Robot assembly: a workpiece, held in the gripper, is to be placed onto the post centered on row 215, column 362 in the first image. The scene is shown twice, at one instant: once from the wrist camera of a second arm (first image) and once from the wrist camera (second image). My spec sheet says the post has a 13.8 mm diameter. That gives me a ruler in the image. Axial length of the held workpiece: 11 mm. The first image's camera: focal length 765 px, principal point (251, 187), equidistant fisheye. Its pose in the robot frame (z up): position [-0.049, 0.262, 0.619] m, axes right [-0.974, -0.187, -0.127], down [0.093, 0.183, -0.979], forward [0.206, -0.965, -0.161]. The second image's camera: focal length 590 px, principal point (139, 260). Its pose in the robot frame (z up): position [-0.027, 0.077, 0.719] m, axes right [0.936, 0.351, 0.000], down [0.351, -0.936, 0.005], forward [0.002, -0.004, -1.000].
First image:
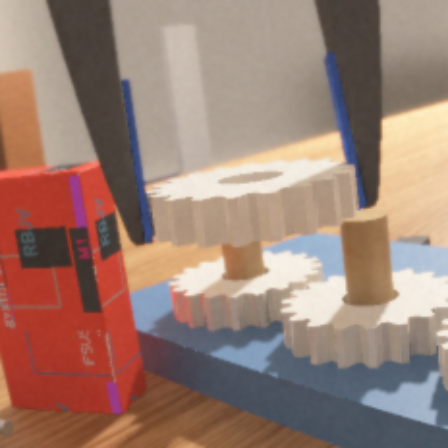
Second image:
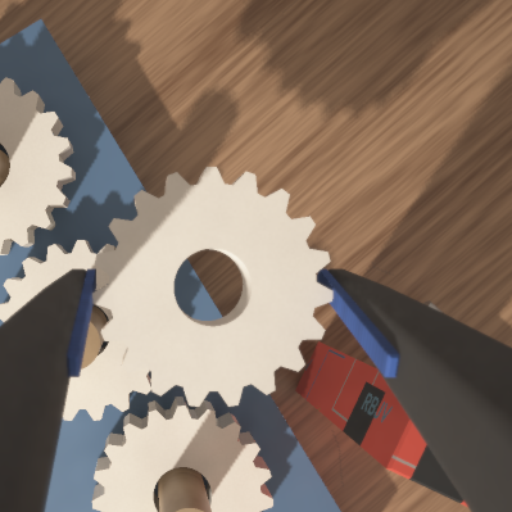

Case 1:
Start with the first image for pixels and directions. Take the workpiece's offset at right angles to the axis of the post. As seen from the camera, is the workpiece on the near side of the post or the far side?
near
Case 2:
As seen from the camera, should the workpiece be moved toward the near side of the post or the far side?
far
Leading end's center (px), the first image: (255, 220)
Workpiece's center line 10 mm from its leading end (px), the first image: (250, 181)
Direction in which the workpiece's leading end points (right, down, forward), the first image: [0.13, 0.98, 0.16]
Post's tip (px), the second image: (72, 343)
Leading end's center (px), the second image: (206, 285)
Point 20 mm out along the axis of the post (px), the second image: (61, 356)
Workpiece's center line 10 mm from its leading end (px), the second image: (212, 287)
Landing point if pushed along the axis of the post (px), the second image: (203, 283)
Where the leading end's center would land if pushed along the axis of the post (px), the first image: (259, 245)
